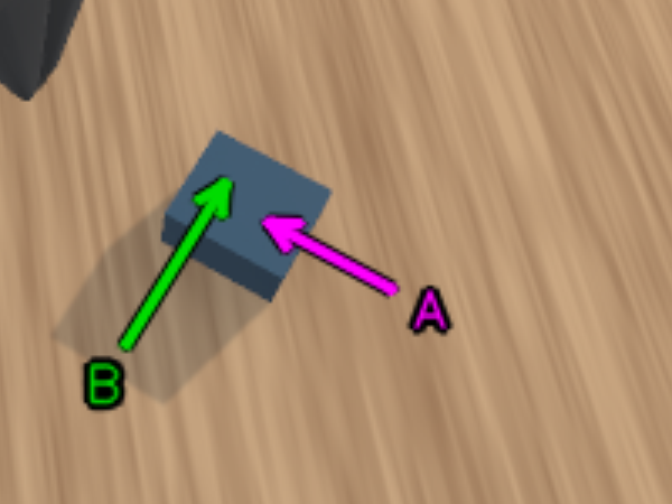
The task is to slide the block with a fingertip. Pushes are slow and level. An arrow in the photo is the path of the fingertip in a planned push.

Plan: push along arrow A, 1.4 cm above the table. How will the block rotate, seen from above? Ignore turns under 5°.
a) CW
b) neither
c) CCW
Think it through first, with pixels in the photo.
The push goes from (391, 289) to (269, 222).
In the photo, it goes mostly left.
The center of mass is at (244, 216). Projected to the push's height, it's at (246, 209).
The push's line passes through the center of mass.
Pushing left, through the center of mass, slides it with almost no turn.
Answer: b
